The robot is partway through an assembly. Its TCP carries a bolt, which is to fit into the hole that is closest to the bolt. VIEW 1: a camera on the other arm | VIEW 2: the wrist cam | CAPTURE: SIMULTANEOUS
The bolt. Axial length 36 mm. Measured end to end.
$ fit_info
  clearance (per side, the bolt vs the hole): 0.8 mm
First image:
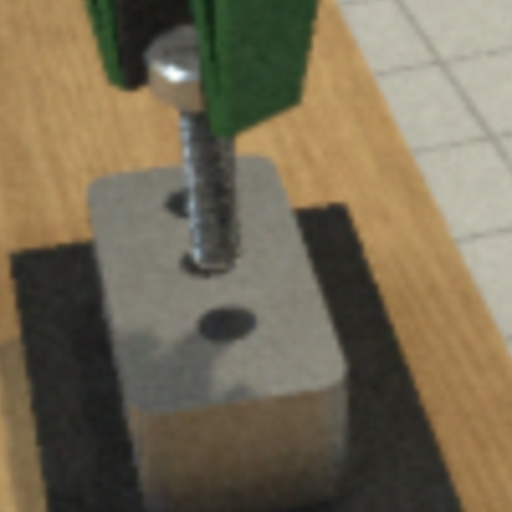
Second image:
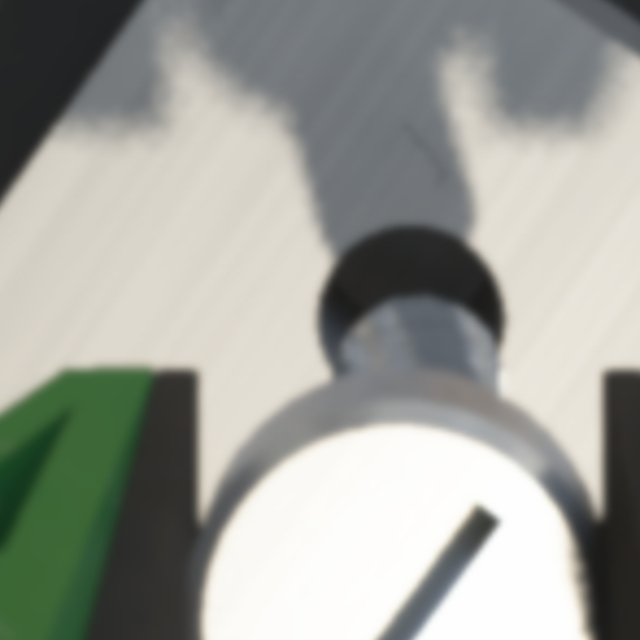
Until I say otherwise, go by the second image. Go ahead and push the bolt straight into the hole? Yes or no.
Yes. It's lined up and straight, so push it straight in.
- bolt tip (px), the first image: (217, 255)
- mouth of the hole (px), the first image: (227, 324)
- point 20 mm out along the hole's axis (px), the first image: (215, 217)
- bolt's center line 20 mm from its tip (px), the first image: (208, 143)
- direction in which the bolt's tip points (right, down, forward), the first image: [0.01, 0.75, 0.67]
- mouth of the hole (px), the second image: (411, 319)
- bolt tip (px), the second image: (419, 379)
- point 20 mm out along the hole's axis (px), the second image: (411, 418)
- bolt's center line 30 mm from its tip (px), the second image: (402, 572)
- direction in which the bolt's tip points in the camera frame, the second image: [0.03, 0.04, 1.00]
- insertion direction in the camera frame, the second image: [0.00, 0.05, 1.00]
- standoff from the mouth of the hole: 13 mm
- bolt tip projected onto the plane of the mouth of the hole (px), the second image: (418, 318)
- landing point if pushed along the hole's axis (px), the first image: (225, 323)
